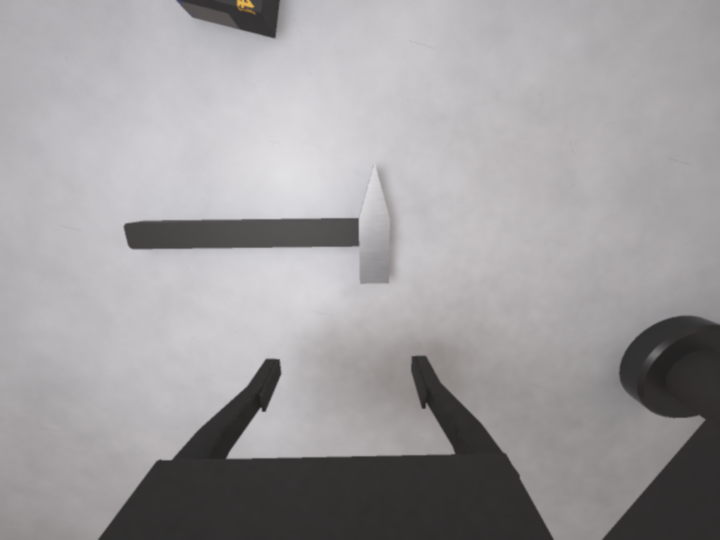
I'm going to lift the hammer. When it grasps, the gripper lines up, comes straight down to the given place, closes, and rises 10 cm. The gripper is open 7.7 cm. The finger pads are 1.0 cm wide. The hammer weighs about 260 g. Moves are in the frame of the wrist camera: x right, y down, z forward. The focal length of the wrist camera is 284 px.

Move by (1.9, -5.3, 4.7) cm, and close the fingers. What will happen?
It's held firmly, and lifts cleanly.

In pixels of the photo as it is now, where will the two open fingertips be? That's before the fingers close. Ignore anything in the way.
(323, 275) and (424, 273)

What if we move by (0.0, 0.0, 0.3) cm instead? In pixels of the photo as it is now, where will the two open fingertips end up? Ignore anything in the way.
(282, 364) and (410, 361)

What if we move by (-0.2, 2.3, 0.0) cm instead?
(277, 404) and (407, 401)

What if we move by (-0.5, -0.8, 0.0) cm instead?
(271, 352) and (401, 349)

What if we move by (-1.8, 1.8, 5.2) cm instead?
(276, 366) and (376, 364)
